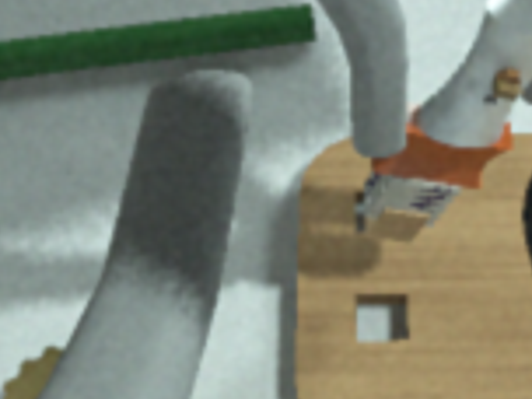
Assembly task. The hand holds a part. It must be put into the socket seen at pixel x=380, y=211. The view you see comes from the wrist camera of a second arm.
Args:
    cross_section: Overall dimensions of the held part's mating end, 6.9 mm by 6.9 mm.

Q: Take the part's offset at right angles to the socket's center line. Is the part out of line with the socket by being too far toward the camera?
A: Yes

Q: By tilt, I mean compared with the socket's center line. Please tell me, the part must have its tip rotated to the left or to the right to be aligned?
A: To the right.

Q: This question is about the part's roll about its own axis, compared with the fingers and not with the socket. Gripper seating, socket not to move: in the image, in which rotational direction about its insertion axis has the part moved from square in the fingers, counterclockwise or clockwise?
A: Clockwise
